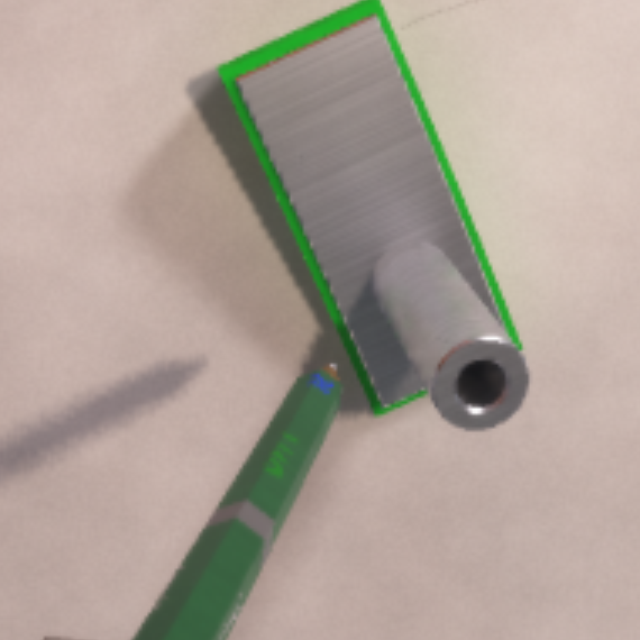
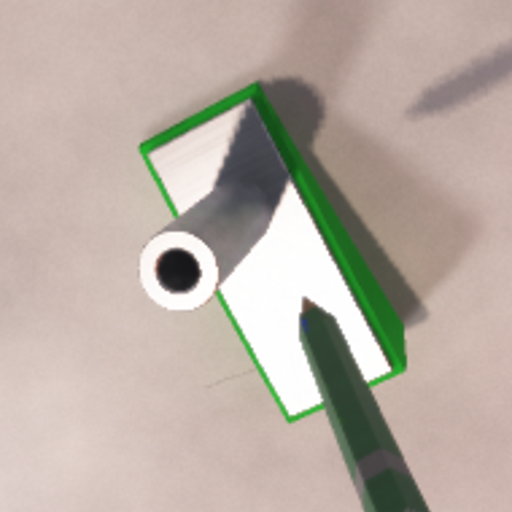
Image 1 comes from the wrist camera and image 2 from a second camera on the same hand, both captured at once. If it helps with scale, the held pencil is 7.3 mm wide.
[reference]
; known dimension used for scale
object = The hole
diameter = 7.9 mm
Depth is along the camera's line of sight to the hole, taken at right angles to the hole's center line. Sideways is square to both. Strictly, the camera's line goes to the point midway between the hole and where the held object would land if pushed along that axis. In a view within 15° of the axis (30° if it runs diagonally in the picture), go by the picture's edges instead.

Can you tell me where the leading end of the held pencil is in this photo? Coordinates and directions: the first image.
(332, 366)

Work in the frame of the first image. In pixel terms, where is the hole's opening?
(482, 385)

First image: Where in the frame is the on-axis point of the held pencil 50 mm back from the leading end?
(267, 486)

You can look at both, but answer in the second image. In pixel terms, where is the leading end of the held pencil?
(304, 297)

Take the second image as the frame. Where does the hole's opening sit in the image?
(177, 271)

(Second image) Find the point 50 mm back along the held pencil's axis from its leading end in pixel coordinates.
(358, 425)

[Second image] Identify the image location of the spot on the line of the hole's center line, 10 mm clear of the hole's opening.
(162, 286)

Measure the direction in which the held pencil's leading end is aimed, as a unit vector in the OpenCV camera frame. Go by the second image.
[-0.30, -0.33, 0.89]

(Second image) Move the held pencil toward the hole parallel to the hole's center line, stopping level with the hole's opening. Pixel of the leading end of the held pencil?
(305, 294)

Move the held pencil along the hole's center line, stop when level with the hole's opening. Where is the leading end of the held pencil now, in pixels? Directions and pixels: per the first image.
(330, 361)

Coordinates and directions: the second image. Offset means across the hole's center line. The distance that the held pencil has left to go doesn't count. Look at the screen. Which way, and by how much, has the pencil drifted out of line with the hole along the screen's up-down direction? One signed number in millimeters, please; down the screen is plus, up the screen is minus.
+4.3 mm

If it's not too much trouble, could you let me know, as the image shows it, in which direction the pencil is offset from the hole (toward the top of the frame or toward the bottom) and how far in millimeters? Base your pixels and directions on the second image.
Toward the bottom of the frame, 4.3 mm

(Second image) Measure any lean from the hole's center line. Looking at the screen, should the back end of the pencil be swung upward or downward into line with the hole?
upward

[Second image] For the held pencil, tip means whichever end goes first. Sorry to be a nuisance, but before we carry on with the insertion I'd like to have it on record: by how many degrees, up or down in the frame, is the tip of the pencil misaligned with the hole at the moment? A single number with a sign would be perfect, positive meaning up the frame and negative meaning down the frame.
+5°

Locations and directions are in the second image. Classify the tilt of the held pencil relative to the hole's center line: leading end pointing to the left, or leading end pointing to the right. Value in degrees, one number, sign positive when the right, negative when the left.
-18
